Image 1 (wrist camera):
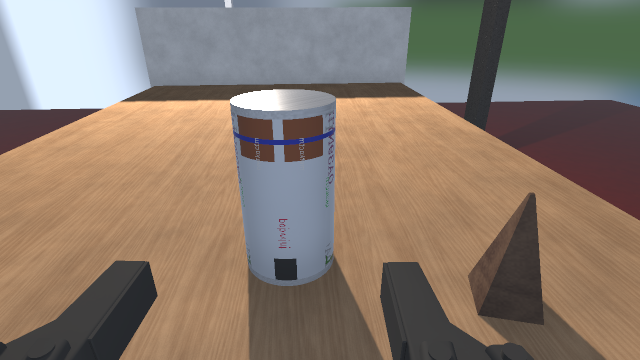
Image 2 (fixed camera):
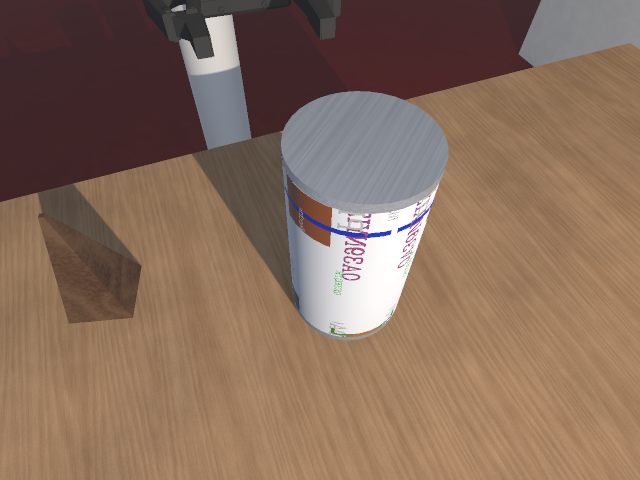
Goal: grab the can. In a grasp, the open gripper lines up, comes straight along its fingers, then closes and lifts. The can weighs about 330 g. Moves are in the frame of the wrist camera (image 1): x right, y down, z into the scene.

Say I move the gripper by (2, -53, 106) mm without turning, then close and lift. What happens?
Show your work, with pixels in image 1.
Open fingertips: (241, 142) and (354, 142)
Their height above the table: 99 mm
Way in: a finger hits the can at (240, 154).
Answer: A finger hits the can on the way in.

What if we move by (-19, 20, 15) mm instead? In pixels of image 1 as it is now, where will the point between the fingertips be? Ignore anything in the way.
(218, 324)

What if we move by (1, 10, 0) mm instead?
(270, 310)

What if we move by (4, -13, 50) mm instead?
(294, 217)

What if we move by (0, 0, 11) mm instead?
(272, 269)
